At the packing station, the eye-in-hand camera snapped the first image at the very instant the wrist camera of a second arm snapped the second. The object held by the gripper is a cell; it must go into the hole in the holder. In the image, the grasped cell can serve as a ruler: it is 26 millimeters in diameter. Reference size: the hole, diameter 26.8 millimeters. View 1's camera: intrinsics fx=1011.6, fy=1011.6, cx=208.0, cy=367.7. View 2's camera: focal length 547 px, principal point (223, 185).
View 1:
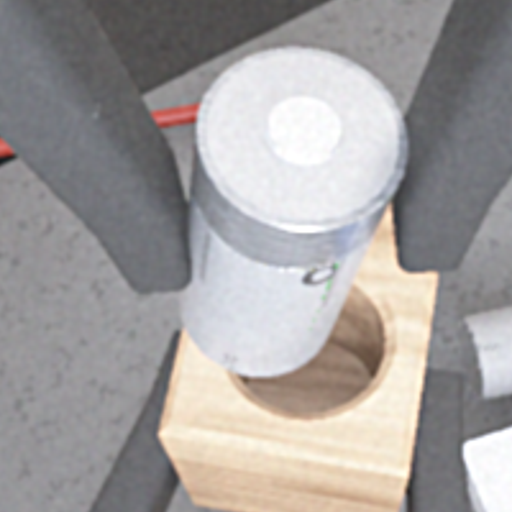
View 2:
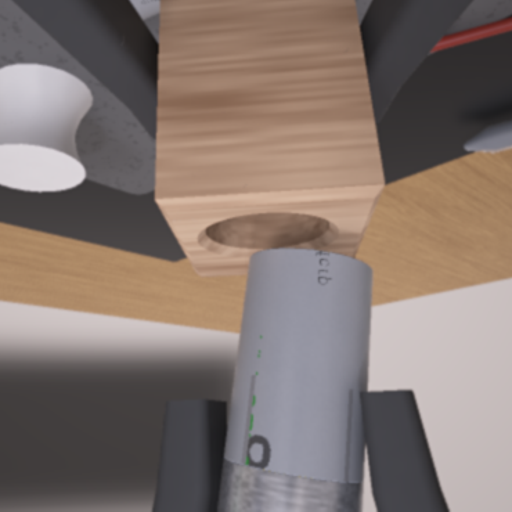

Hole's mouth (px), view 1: (306, 335)
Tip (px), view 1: (256, 304)
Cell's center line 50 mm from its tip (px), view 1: (303, 133)
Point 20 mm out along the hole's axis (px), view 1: (304, 284)
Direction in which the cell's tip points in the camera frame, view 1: [-0.07, 0.35, 0.93]
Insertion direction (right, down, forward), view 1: [0.11, 0.36, 0.93]
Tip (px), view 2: (310, 264)
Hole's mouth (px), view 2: (267, 238)
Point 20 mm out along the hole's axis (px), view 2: (273, 332)
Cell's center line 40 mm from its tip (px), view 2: (292, 473)
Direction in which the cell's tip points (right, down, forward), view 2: [0.14, -0.92, 0.36]
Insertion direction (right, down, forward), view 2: [-0.03, -0.91, 0.41]
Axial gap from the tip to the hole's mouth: 5.9 mm
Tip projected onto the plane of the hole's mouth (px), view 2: (307, 238)
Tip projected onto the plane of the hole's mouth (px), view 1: (259, 318)
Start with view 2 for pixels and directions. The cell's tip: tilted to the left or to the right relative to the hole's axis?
Right
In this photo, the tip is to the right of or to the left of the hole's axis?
Right
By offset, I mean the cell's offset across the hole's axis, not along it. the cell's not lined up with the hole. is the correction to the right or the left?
to the left
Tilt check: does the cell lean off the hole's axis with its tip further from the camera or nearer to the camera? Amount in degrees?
Nearer, 1 degree
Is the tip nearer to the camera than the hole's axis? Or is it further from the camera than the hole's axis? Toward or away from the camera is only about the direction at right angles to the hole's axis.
Further
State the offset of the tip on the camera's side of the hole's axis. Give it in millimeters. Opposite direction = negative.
-2.1
